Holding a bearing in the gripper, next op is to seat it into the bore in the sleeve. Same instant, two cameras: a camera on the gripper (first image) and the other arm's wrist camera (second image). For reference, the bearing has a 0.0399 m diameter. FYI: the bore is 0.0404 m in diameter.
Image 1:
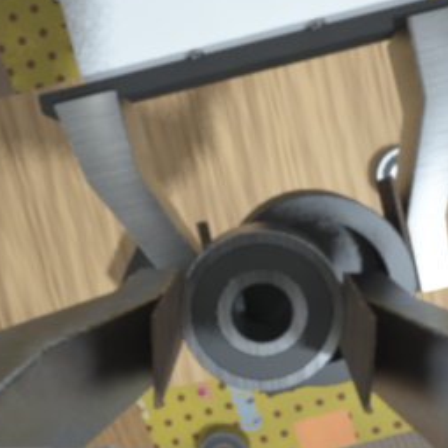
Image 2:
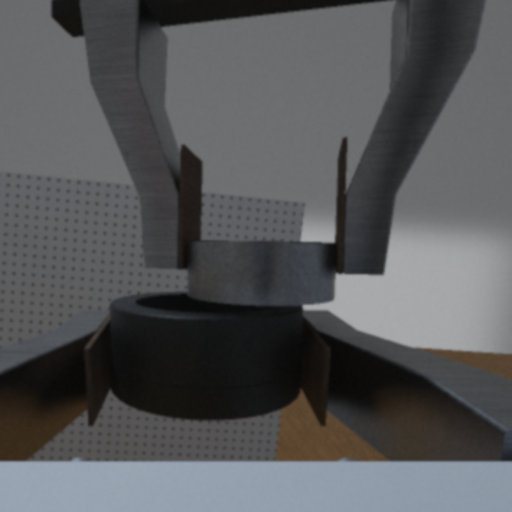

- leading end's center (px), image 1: [261, 296]
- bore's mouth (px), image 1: [317, 294]
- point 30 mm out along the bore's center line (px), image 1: [333, 330]
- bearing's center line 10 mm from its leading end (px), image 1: [262, 307]
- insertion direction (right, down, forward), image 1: [0.00, -0.16, 0.99]
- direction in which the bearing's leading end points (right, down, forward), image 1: [0.00, -0.16, 0.99]
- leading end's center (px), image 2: [259, 295]
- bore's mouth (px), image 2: [206, 301]
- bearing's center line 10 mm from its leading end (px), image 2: [260, 259]
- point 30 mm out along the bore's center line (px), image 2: [208, 195]
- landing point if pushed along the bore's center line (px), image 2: [259, 304]
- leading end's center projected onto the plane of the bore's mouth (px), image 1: [261, 294]

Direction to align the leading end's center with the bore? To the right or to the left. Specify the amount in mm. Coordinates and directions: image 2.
14.8 mm left

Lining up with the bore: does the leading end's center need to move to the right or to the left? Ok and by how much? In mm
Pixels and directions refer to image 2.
14.8 mm left

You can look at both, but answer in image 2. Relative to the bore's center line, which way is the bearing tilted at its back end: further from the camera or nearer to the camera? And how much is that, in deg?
0.0°

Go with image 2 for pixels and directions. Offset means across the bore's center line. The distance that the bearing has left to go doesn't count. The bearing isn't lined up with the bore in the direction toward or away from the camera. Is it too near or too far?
Too near
